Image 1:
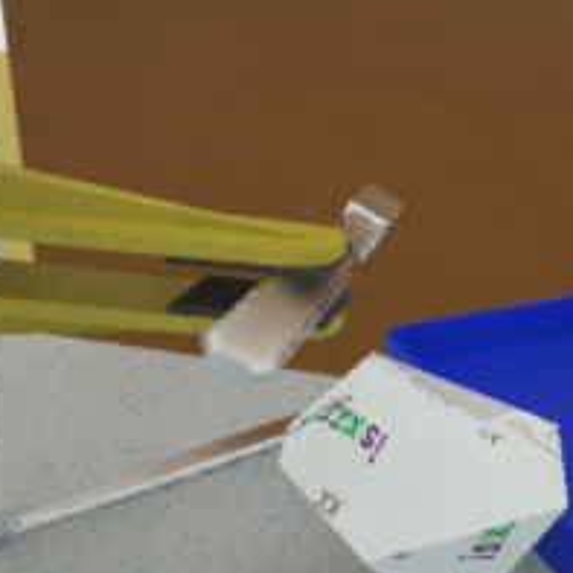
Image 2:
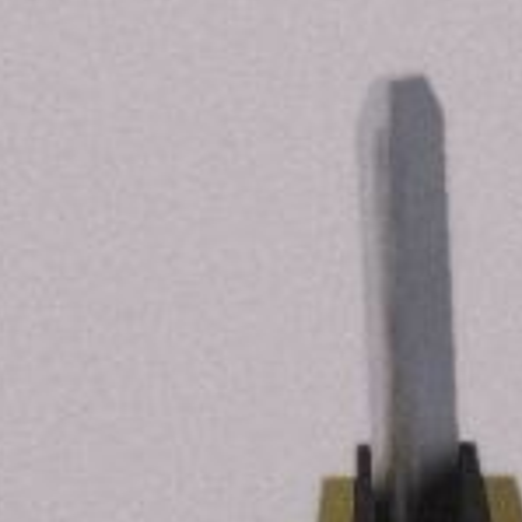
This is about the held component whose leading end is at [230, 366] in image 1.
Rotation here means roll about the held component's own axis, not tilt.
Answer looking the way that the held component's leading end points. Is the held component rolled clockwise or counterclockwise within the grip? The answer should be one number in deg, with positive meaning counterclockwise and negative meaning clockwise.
+26

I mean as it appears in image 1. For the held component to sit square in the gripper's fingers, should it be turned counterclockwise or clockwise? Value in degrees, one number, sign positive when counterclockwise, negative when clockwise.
+26

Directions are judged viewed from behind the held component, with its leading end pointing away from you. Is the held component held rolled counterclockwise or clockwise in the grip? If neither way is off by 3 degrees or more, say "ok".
Counterclockwise

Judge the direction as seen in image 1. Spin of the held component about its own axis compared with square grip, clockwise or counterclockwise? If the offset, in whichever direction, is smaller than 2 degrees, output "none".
Clockwise
